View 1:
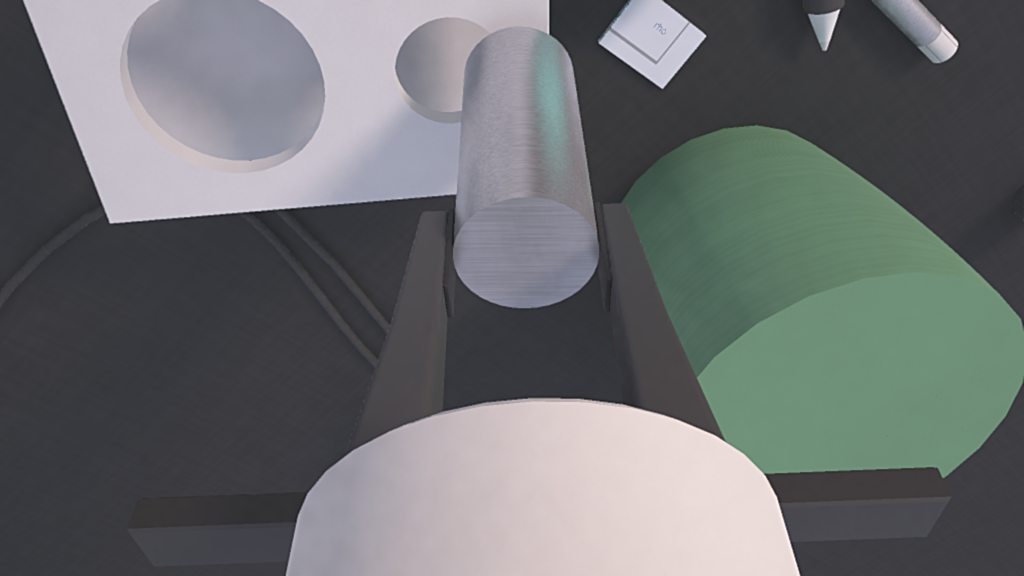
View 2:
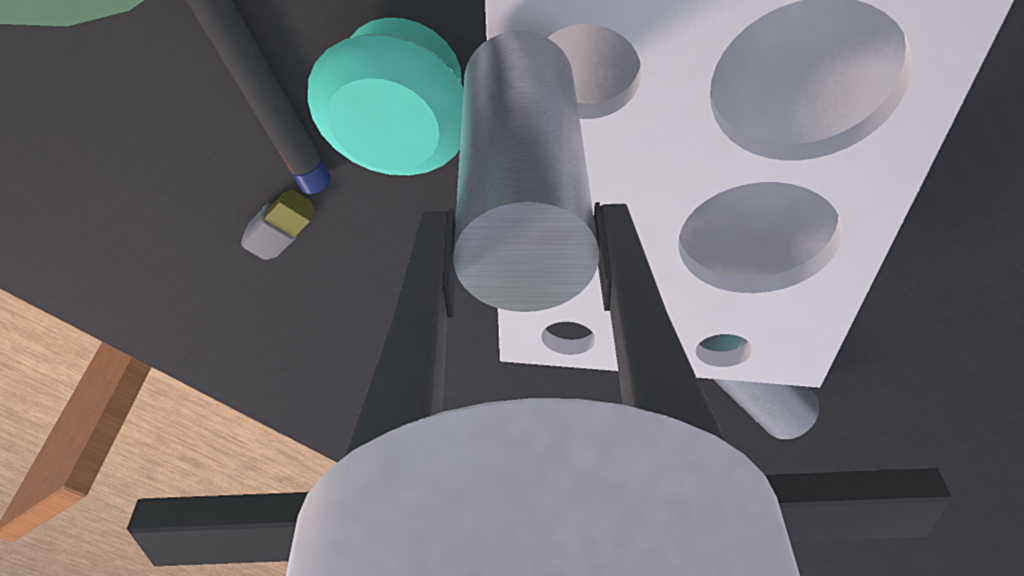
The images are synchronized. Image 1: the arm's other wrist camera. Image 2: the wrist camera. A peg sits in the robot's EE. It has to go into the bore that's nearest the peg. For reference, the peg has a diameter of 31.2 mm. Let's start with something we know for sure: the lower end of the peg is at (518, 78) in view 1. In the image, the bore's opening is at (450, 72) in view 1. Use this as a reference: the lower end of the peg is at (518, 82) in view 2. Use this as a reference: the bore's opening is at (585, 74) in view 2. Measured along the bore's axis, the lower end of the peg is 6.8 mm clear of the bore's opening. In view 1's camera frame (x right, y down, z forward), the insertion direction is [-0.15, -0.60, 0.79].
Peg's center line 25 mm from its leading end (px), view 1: (520, 125)
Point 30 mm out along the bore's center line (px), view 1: (459, 117)
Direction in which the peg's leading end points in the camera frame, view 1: [-0.02, -0.68, 0.73]
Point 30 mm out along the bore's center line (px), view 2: (580, 138)
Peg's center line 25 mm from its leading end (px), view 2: (520, 129)
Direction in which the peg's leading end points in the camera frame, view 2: [-0.02, -0.68, 0.73]
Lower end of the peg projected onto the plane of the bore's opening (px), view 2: (521, 69)
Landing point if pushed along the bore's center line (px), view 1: (515, 69)
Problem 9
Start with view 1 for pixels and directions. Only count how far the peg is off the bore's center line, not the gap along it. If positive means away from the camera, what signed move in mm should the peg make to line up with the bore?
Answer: -4.7 mm
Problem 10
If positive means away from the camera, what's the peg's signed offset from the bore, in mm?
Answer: +4.7 mm
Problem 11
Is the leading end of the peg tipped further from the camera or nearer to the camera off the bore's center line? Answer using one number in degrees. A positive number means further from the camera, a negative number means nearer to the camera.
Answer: -3.9
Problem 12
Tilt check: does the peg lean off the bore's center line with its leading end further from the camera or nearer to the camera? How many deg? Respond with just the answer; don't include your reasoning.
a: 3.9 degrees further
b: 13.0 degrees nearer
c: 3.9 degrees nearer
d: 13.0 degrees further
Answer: c
